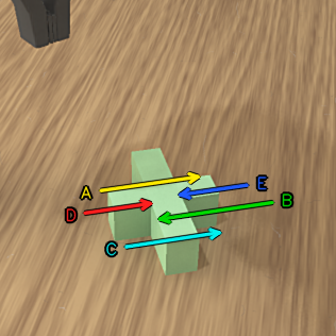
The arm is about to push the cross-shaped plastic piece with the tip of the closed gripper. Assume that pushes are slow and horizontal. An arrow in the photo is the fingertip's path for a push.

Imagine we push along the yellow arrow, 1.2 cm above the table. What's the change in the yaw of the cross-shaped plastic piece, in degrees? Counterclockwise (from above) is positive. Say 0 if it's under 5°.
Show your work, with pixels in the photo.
The push goes from (101, 190) to (198, 176).
In the photo, it goes mostly right.
The center of mass is at (162, 207).
The push's line passes above the center of mass.
Pushing right, above the center of mass, turns it clockwise.
Answer: -53
